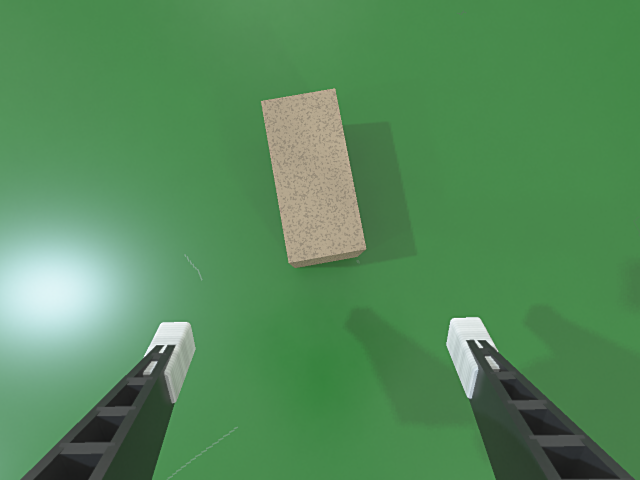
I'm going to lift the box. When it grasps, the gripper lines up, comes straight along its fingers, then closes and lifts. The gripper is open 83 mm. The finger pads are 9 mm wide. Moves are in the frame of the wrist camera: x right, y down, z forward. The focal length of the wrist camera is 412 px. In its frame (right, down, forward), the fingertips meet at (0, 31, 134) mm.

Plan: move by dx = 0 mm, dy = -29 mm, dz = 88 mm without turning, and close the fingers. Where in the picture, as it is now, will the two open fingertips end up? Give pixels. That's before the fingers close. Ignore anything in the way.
(243, 245) and (397, 242)

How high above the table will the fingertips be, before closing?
7 mm

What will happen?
It's held firmly, and lifts cleanly.

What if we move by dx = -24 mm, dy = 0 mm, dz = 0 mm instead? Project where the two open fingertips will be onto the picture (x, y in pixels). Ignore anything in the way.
(119, 336) and (373, 332)

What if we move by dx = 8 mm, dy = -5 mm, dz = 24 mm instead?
(232, 309) and (448, 306)

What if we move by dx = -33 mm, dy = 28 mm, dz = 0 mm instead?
(92, 421) and (347, 417)

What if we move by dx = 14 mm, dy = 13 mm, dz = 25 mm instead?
(250, 353) and (464, 350)

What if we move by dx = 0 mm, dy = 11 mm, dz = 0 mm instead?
(193, 370) and (447, 366)

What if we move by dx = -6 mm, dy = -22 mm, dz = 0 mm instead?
(173, 268) and (428, 264)

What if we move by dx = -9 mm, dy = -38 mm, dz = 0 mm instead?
(167, 220) and (421, 217)

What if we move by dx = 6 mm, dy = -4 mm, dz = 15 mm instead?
(221, 314) and (451, 310)
